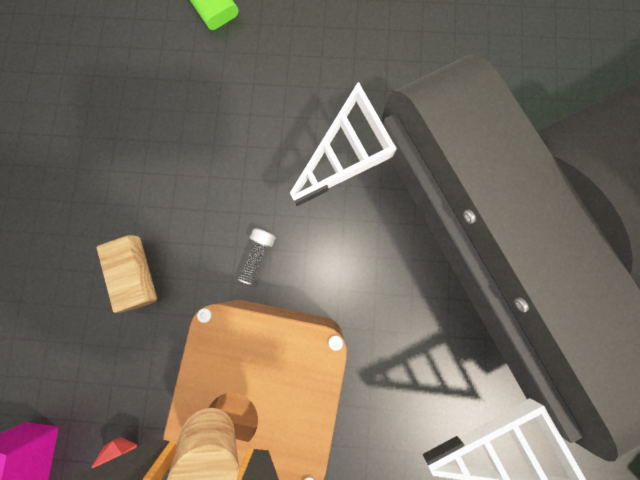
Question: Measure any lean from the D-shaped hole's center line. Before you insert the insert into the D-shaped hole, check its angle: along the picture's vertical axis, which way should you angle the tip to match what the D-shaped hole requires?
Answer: Up

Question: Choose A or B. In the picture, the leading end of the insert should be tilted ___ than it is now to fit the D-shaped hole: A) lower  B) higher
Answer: B

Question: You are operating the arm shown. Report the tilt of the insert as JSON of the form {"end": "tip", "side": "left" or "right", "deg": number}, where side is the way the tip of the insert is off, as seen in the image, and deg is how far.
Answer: {"end": "tip", "side": "left", "deg": 19}

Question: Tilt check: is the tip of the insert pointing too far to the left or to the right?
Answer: left

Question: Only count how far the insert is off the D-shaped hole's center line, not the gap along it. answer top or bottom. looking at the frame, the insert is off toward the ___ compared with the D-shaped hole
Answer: bottom

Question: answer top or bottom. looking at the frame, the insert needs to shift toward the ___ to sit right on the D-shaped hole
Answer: top

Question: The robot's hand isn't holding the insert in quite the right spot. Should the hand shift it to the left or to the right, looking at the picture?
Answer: It should shift it to the right.

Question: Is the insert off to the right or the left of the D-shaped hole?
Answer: It's off to the left.

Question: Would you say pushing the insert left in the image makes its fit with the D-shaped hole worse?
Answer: Yes

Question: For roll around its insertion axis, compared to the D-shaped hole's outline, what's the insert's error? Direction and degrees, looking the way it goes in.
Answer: Counterclockwise 7°

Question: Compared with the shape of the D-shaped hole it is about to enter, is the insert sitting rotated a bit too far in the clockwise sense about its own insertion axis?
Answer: No

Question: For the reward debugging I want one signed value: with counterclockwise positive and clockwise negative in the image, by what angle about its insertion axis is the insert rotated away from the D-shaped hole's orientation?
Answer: 7°
